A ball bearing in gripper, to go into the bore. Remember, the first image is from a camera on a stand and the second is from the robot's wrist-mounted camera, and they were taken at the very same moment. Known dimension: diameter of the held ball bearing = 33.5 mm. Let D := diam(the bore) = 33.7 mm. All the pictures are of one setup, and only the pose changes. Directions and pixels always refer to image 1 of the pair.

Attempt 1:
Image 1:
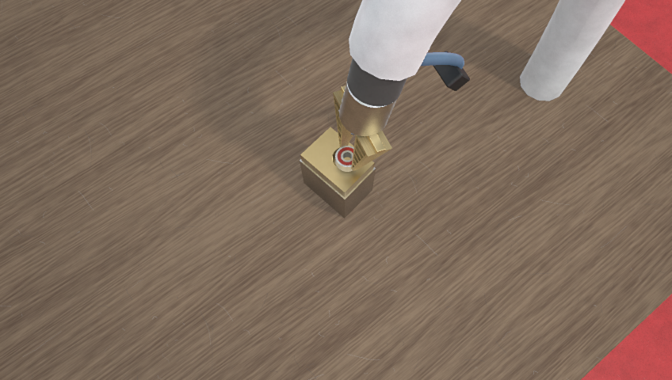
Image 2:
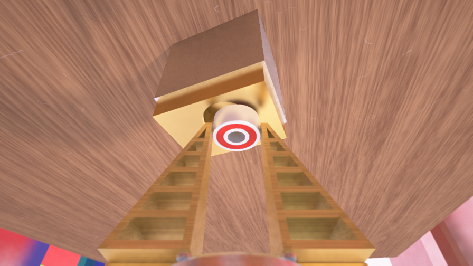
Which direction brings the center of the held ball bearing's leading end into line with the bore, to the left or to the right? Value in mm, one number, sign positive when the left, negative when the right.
4

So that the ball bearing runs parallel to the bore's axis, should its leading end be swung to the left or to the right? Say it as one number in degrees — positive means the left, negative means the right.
0

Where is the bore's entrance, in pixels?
(344, 157)

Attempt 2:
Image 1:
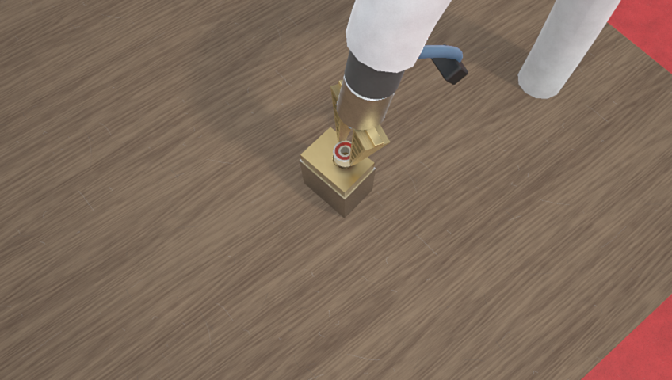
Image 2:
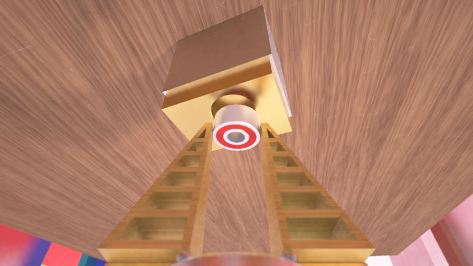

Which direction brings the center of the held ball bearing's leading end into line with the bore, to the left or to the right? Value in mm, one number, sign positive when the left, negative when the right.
2

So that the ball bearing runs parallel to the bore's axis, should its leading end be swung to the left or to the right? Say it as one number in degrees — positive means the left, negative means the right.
3

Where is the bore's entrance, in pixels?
(344, 157)

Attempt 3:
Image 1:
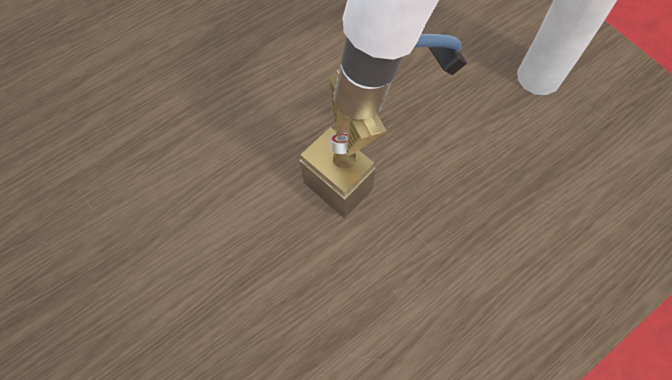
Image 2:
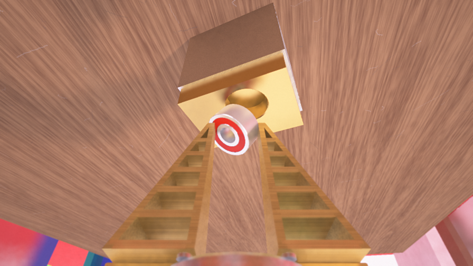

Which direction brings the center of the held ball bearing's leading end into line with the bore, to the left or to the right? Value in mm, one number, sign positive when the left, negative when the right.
-3

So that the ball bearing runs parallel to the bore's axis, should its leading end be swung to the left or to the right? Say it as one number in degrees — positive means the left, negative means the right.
2

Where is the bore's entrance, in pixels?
(344, 157)

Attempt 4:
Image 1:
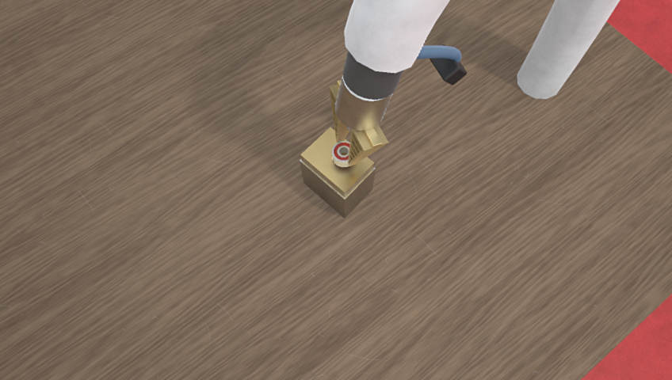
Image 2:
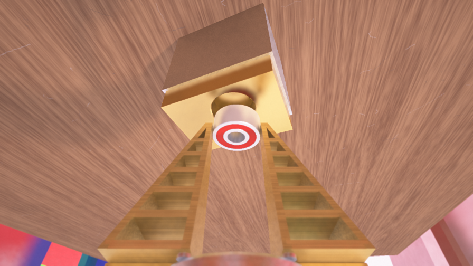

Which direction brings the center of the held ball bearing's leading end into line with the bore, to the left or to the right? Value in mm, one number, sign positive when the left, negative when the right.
0

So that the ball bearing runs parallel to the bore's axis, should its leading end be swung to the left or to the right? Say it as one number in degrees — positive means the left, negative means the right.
2

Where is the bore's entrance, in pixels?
(344, 157)
